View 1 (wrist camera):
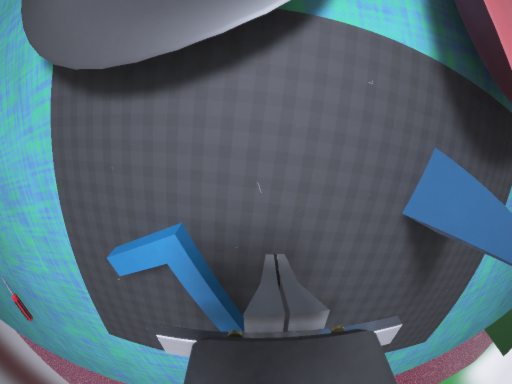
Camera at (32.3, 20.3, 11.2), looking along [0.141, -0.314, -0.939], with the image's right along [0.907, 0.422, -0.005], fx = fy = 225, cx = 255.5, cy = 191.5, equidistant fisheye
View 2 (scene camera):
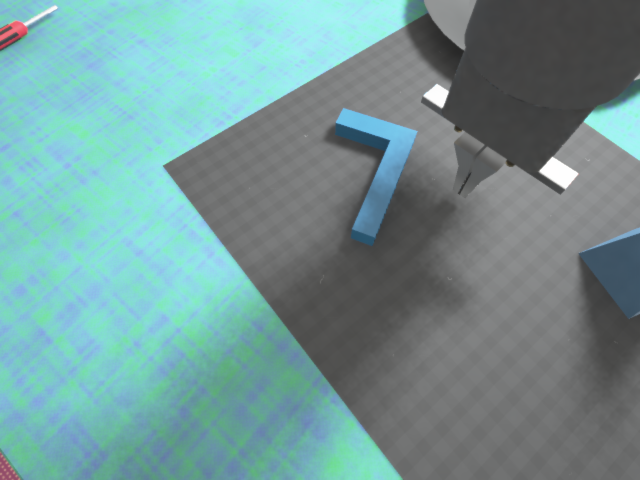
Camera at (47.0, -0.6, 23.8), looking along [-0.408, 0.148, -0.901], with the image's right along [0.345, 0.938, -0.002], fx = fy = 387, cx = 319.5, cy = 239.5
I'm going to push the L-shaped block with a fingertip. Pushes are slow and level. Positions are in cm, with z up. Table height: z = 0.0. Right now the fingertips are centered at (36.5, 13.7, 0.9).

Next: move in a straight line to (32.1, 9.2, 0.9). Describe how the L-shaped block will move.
It slides along with almost no turn.
